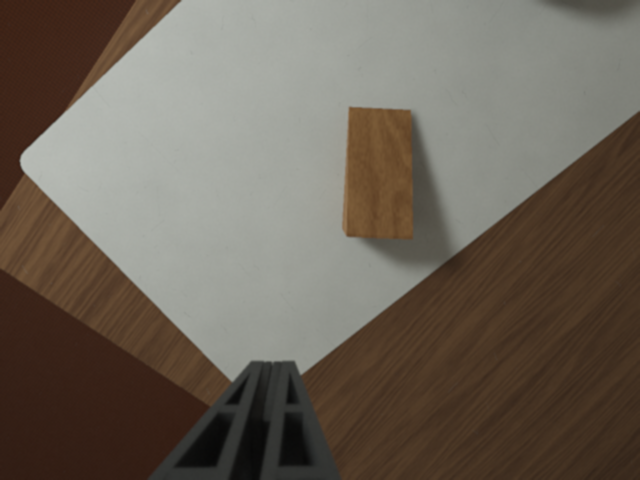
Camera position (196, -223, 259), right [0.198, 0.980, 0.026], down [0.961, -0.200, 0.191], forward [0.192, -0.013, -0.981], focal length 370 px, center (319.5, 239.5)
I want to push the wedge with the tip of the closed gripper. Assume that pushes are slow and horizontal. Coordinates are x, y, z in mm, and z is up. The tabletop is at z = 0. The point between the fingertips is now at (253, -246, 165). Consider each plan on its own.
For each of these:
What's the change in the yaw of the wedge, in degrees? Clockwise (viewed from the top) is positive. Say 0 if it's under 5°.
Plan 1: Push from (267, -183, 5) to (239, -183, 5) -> 0
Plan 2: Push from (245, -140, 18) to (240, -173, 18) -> 13
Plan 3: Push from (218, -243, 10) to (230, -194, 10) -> -19
